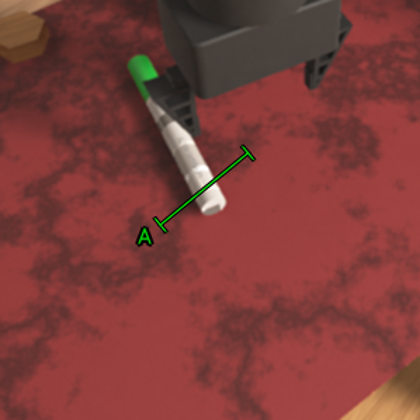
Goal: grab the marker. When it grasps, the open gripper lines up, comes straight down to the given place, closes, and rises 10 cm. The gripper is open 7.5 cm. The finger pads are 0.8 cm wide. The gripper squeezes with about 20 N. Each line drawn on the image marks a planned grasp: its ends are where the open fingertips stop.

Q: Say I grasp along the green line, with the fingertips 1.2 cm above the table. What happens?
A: It slips out of the fingers as they lift.
